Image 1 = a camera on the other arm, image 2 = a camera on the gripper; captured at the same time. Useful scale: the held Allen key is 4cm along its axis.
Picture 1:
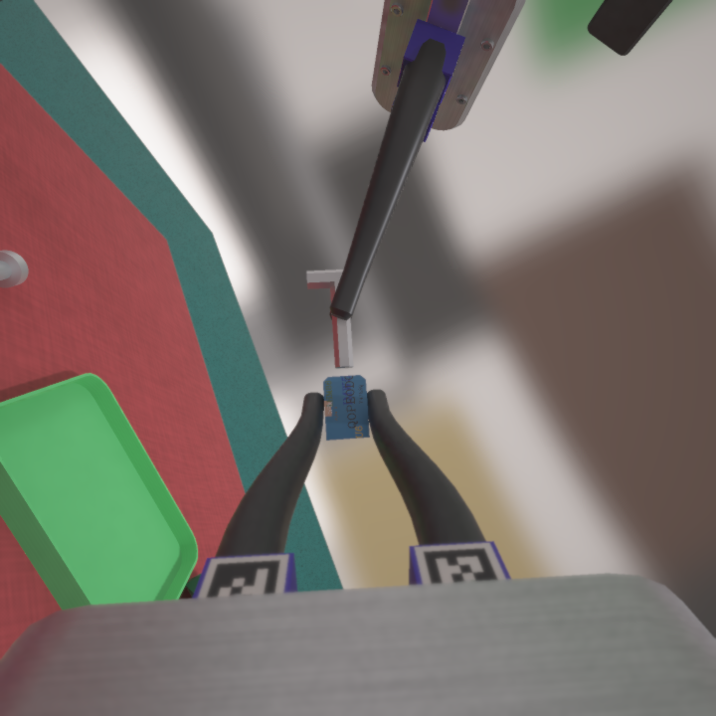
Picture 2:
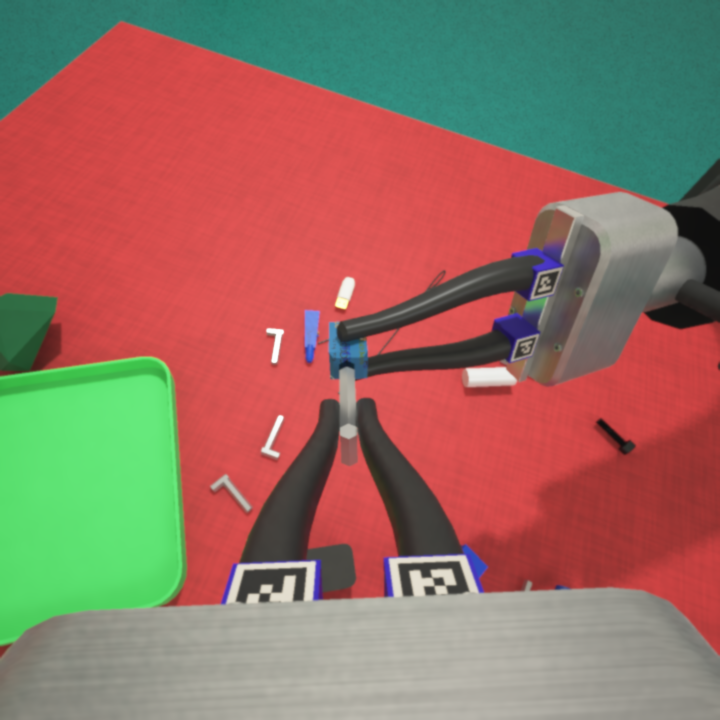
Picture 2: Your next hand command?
It's lined up and straight, so slide it straight in.
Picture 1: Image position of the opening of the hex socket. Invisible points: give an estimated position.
(344, 376)
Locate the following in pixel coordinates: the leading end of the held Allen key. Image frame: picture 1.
(344, 368)
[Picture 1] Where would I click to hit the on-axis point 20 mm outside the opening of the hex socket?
(341, 326)
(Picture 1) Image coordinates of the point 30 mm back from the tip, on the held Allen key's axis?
(339, 293)
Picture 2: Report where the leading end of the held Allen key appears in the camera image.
(346, 372)
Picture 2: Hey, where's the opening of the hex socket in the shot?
(346, 367)
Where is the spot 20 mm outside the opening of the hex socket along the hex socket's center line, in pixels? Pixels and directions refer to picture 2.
(347, 400)
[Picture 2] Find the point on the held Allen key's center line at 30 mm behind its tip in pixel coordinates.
(348, 425)
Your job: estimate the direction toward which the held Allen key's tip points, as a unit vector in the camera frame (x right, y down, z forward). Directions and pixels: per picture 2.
[-0.04, -0.65, 0.76]
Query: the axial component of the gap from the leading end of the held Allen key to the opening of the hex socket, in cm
0.33 cm
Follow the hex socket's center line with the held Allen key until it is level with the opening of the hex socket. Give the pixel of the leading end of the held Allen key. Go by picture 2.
(346, 367)
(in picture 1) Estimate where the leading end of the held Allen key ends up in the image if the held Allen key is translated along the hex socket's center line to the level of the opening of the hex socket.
(344, 376)
